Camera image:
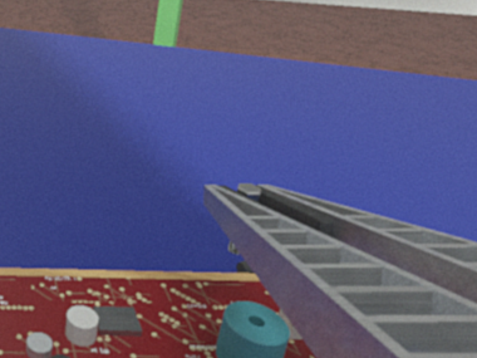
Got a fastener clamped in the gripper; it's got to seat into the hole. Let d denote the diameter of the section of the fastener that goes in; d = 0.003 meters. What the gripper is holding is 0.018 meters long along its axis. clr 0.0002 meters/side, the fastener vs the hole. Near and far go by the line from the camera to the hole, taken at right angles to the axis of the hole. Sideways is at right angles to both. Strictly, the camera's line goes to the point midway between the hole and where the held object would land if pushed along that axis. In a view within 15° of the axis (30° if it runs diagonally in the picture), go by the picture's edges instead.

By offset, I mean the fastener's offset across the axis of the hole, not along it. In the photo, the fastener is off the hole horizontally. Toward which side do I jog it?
The right side
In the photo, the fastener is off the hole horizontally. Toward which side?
The left side
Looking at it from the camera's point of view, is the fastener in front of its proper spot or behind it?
behind
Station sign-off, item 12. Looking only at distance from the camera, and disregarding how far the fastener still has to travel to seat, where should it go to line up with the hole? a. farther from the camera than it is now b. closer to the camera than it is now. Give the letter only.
b
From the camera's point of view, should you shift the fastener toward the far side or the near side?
The near side
